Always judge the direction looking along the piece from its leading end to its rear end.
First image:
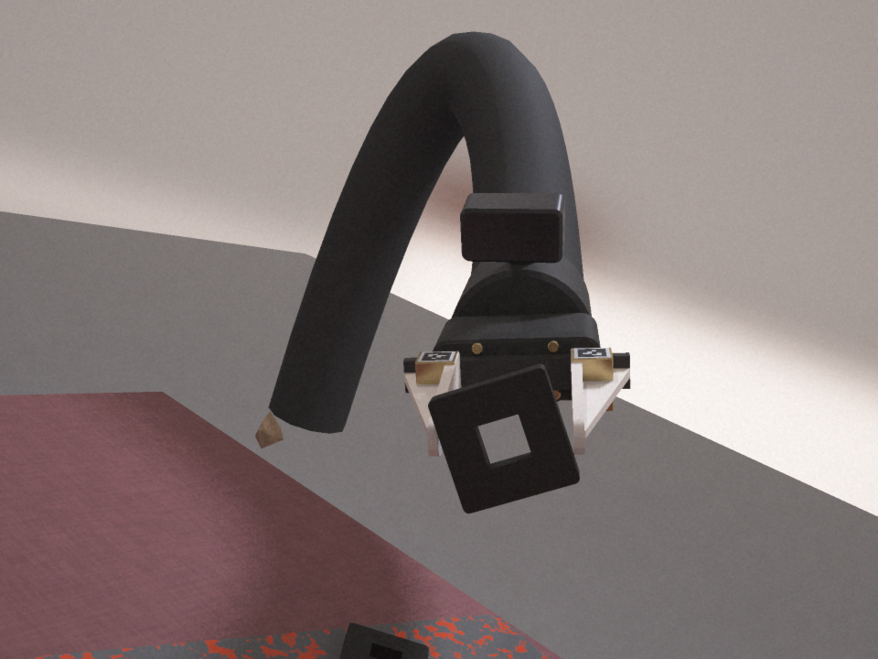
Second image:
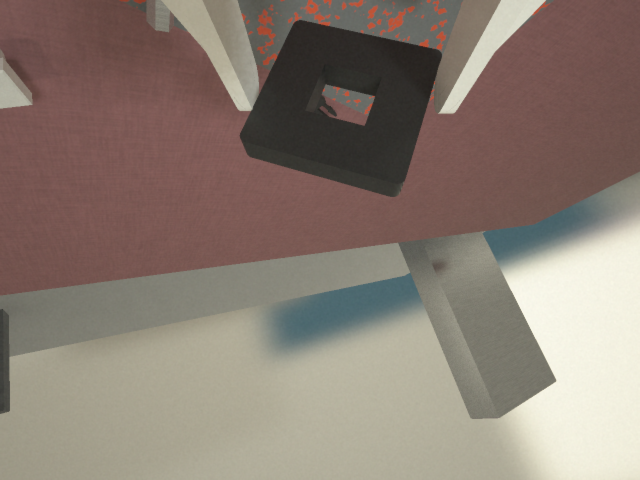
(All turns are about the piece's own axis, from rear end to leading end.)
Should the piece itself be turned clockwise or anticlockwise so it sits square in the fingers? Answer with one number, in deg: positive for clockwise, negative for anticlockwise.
16

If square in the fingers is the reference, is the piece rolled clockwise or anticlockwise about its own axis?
anticlockwise
